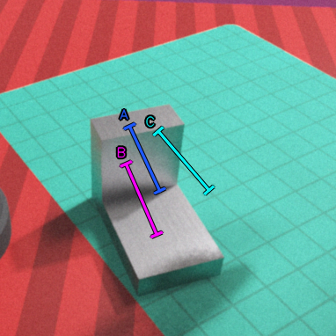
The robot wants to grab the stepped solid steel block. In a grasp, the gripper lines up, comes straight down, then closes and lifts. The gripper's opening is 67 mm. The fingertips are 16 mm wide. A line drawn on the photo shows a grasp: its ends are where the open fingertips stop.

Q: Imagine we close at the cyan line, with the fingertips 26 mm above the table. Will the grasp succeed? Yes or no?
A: No
